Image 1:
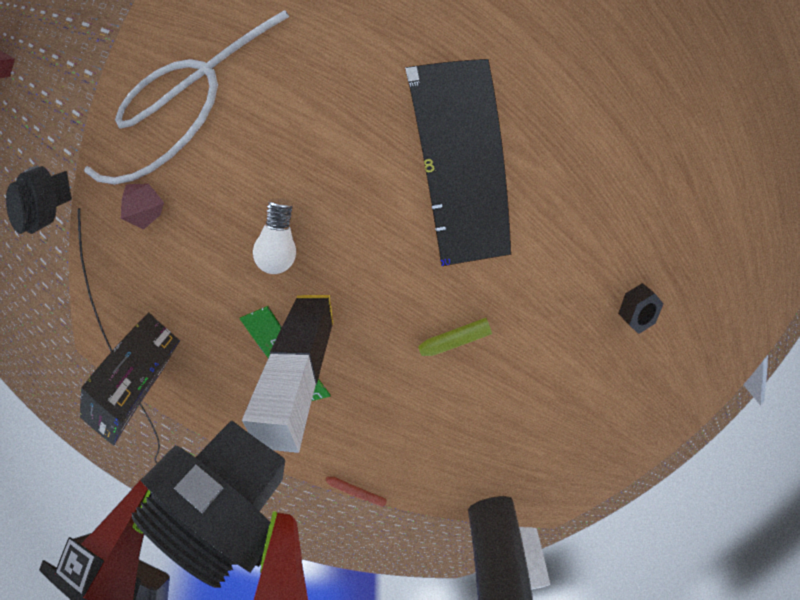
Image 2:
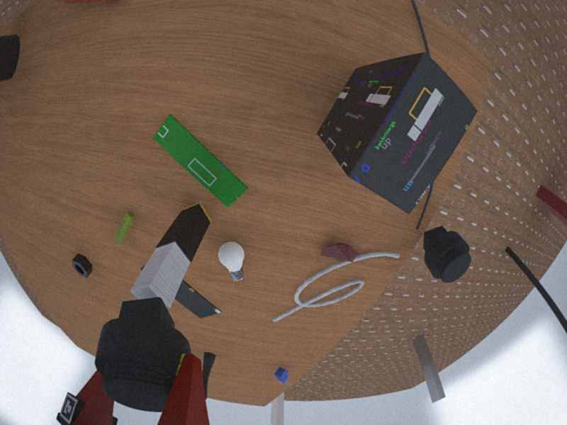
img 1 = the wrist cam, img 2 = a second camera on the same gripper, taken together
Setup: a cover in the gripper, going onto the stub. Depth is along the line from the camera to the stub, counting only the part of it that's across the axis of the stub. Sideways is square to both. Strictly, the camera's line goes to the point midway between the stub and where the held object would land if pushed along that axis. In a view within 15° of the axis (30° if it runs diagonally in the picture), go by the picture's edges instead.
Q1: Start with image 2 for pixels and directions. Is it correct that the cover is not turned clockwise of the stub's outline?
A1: No

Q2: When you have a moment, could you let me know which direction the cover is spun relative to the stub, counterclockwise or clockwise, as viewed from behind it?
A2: Clockwise

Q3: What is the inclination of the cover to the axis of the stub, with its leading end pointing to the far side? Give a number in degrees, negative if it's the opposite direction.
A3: 16.7

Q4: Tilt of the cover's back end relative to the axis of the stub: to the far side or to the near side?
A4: near side

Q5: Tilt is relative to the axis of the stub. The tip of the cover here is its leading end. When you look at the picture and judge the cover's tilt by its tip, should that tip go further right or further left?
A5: The tip should go further right.

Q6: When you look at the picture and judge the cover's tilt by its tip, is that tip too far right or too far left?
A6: The tip is too far left.

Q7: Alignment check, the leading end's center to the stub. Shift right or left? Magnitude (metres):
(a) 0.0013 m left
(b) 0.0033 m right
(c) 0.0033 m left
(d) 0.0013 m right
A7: c

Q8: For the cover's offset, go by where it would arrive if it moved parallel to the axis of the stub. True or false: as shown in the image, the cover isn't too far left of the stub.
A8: True

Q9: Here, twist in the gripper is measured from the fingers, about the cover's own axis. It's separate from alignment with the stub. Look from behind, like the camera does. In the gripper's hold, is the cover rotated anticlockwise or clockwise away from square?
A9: It's rotated clockwise by 20.8 degrees.

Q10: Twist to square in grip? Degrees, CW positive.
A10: -20.8°

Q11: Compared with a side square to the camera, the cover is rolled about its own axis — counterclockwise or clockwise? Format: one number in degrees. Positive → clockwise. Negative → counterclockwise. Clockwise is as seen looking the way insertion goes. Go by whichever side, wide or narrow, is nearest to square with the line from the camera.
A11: -27.8
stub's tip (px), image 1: (271, 437)
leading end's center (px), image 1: (257, 452)
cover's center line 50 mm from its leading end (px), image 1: (179, 546)
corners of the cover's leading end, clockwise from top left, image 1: (230, 418), (286, 458), (282, 481), (234, 446)
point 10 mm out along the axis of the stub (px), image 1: (265, 457)
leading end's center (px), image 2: (148, 313)
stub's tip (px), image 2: (149, 299)
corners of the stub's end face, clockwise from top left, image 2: (129, 290), (148, 287), (170, 308), (150, 310)
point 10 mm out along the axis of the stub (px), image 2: (143, 312)
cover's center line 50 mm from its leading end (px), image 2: (144, 393)
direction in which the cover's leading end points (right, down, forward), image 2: [-0.34, -0.40, 0.85]
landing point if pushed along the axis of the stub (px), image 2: (154, 301)
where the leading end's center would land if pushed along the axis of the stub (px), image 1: (263, 433)

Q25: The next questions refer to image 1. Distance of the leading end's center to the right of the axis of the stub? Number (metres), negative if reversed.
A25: -0.0034

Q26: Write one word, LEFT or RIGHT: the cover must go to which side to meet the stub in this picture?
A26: RIGHT
